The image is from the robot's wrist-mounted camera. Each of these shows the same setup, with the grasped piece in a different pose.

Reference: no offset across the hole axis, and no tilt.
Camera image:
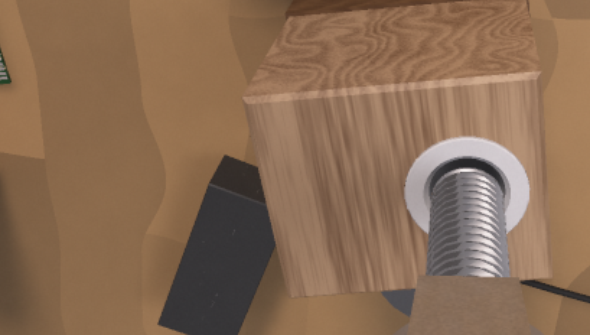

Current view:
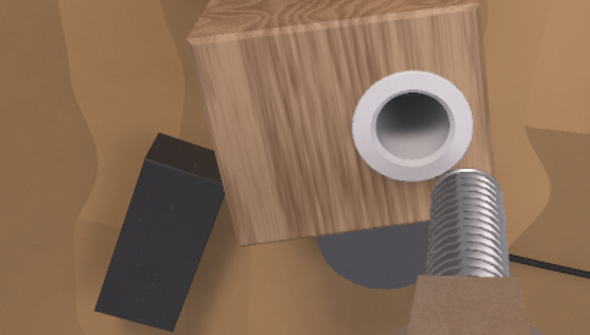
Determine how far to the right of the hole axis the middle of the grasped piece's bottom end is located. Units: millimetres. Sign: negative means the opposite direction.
11.3
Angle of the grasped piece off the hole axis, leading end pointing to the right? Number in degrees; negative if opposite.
6
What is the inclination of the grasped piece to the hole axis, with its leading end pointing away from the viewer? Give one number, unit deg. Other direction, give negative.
-1
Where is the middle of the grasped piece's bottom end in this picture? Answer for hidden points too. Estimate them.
[467, 197]
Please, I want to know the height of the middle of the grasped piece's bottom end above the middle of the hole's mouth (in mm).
17.1

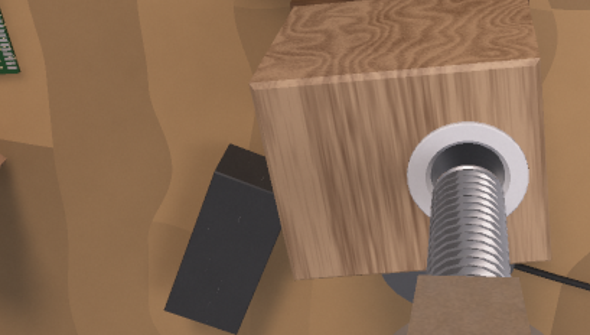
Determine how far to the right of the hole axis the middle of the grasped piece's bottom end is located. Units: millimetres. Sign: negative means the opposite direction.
0.0
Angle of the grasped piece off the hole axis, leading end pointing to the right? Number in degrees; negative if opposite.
0
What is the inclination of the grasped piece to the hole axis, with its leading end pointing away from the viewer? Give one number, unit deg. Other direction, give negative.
0
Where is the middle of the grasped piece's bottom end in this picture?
[468, 195]
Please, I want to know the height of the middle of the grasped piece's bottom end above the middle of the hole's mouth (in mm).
8.9

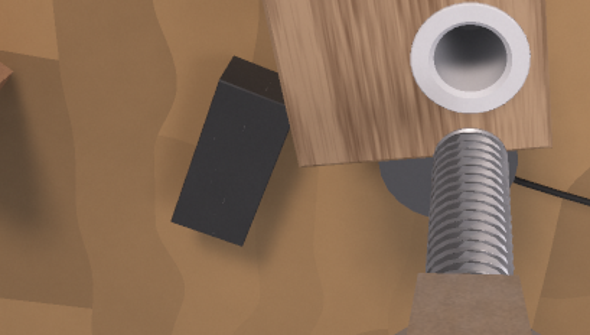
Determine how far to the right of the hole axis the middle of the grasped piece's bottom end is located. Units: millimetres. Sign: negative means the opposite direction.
-0.2
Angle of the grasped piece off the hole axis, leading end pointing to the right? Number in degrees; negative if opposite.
1
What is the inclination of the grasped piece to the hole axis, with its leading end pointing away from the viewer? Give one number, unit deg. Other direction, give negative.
-7
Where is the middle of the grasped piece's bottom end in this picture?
[470, 156]
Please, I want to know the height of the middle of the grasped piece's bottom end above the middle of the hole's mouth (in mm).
28.1

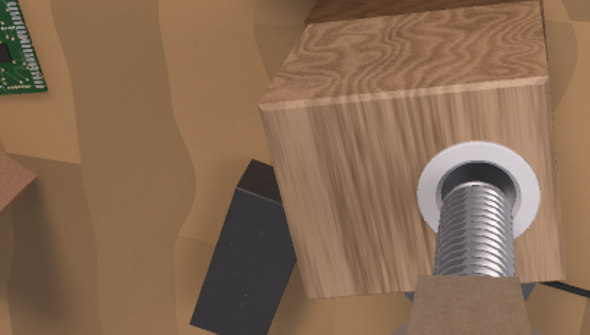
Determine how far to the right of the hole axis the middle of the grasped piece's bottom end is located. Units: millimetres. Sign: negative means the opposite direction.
-0.4
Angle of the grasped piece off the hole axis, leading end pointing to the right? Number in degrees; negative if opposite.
0
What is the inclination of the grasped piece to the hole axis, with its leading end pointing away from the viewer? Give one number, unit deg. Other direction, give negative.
3
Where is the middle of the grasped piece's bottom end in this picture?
[476, 212]
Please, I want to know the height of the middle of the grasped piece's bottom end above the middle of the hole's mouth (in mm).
4.5

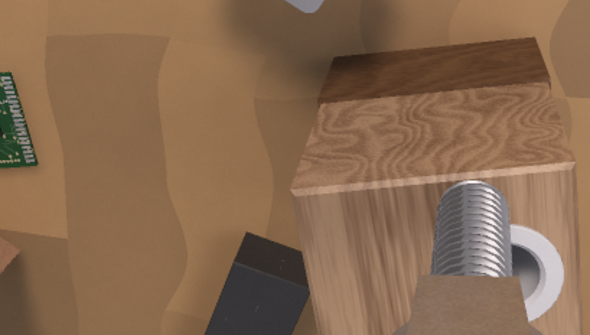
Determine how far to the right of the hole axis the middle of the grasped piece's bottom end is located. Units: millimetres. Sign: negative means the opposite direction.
-6.6
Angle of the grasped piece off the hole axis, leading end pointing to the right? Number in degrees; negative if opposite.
3
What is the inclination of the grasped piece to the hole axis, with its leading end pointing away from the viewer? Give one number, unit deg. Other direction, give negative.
0
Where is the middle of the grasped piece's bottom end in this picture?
[473, 210]
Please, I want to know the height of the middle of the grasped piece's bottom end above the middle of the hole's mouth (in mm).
0.6

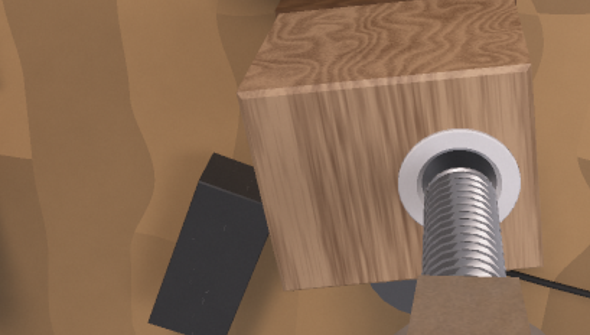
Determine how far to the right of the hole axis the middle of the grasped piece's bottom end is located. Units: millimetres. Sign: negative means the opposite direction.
0.0
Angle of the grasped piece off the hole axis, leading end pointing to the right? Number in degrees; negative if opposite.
0
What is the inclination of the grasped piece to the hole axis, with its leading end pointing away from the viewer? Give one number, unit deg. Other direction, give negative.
0
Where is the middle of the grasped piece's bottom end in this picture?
[460, 197]
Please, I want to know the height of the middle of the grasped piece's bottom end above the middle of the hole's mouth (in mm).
6.4
